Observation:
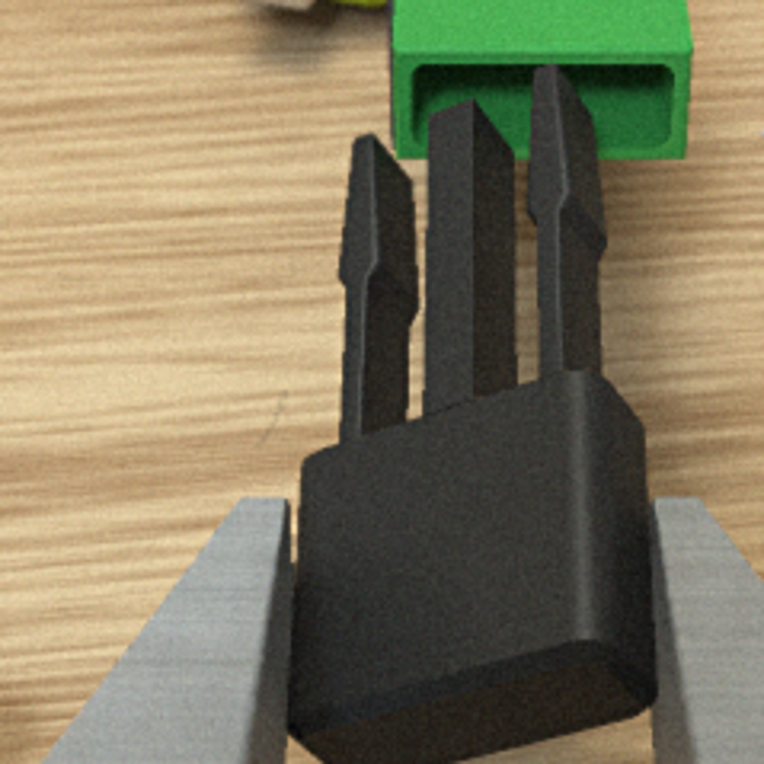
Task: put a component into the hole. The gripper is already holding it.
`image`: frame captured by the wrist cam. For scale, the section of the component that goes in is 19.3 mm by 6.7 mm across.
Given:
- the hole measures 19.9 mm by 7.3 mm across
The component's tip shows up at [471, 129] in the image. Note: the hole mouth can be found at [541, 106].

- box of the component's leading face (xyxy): [350, 61, 594, 192]
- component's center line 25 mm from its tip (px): [470, 391]
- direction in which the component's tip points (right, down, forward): [0.00, -0.81, 0.58]
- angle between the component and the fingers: 20 degrees
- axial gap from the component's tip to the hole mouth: 2.1 mm
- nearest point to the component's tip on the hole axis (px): [542, 119]
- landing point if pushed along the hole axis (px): [471, 115]
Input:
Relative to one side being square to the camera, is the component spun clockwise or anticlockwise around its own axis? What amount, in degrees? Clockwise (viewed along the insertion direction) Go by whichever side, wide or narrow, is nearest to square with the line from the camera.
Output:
28 degrees anticlockwise
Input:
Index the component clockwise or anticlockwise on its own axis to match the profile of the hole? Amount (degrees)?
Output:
28 degrees clockwise
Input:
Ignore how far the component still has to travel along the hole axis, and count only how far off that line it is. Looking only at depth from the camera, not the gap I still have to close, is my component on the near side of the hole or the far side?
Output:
It's on the far side.
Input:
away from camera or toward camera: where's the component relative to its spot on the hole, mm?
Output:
away from camera, 0.6 mm
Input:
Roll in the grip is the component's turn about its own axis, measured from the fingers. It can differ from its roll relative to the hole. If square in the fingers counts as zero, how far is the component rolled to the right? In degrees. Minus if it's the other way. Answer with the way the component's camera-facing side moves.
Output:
-28
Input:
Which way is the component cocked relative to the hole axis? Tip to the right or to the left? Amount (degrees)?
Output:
1 degree right
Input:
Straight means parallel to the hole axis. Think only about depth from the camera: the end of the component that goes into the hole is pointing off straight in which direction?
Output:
Toward the camera
